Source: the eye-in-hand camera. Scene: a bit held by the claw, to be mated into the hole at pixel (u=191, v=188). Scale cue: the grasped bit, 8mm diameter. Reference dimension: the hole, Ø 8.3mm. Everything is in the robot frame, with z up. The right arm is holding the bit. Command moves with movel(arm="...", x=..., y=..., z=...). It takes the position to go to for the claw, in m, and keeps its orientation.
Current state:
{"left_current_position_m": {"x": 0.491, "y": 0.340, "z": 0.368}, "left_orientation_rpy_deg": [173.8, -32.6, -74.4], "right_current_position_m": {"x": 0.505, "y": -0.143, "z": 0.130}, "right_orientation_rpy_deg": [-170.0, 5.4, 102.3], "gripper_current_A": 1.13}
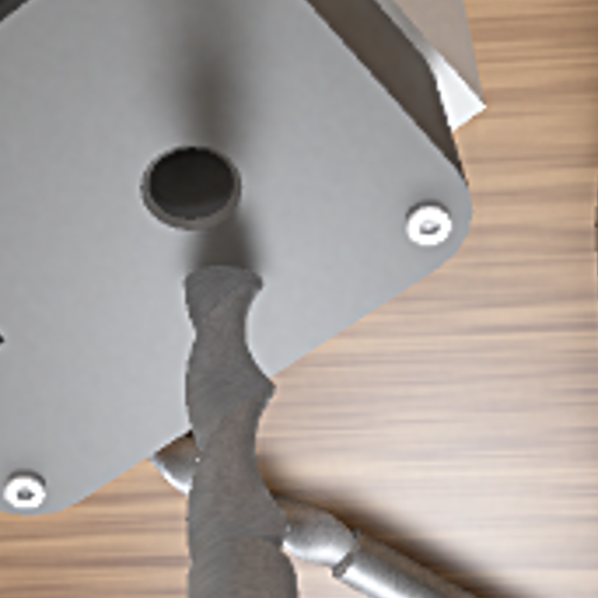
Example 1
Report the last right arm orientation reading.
[-170.0, 5.4, 102.3]

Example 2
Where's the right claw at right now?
{"x": 0.505, "y": -0.143, "z": 0.130}

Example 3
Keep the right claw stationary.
movel(arm="right", x=0.505, y=-0.143, z=0.130)
